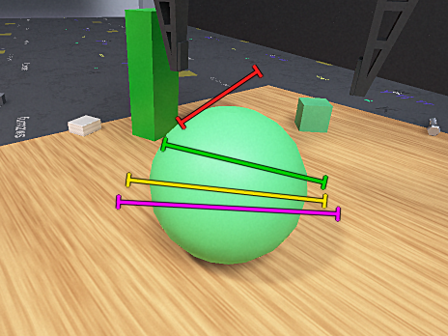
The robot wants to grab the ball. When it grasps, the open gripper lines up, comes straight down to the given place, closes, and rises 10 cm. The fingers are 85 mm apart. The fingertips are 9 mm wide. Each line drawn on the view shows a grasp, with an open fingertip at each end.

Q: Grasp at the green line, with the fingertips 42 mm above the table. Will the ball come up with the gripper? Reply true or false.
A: true
